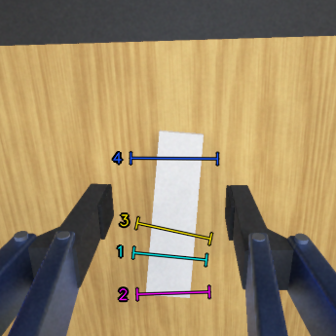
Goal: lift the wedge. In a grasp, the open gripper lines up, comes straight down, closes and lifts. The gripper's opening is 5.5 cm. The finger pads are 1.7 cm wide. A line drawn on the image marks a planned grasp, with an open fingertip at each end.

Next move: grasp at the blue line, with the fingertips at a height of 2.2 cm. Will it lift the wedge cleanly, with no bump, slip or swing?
No.
